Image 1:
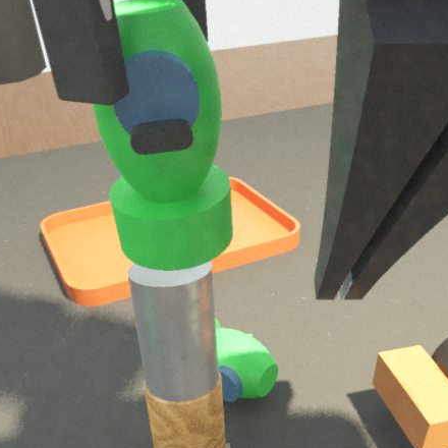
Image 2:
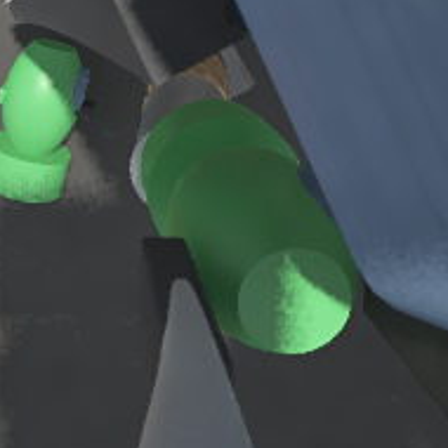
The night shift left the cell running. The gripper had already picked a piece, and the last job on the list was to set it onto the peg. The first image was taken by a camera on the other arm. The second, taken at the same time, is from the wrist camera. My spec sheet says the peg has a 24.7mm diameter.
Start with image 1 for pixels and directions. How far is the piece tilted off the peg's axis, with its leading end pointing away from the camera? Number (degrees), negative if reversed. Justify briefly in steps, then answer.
If it were straight, the piece would be seen about 70° from end-on
It's seen about 58° from end-on
Its tail end leans 70 - 58 = 12° nearer to the camera, so its leading end points further from the camera
Final answer: +12
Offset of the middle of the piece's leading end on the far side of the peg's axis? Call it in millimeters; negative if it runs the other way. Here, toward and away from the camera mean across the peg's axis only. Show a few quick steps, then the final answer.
Image 1: leading end at (176, 237), peg at (169, 268)
Image 2: leading end at (209, 166), peg at (182, 171)
Let g be the gap along the axis, d the offset away from image 1's camera, and s the offset to the right in image 1
s ≈ 2.9 mm
In image 1 it looks 7.8 mm out along the axis: 0.92 g + 0.4 d = 7.8
In image 2 it looks 5.7 mm across the axis (right is positive): -0.83 d - 0.56 s = 5.7
Solving: g = 12.3 mm, d = -8.8 mm
Final answer: -8.8
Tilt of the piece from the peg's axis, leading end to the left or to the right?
right
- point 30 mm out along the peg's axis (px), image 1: (157, 162)
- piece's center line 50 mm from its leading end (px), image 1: (146, 21)
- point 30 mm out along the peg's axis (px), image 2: (177, 236)
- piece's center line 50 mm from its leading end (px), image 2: (287, 290)
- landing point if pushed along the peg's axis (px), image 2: (209, 144)
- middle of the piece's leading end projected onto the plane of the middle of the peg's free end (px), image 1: (181, 279)
